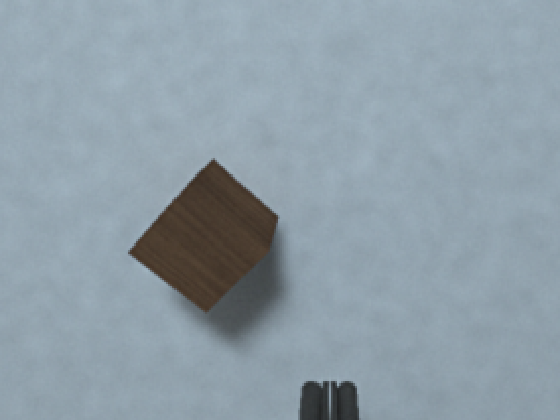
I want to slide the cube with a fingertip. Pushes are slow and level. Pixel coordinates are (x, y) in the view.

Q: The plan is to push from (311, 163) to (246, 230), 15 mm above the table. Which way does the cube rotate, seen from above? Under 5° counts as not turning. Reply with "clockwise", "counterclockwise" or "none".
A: clockwise
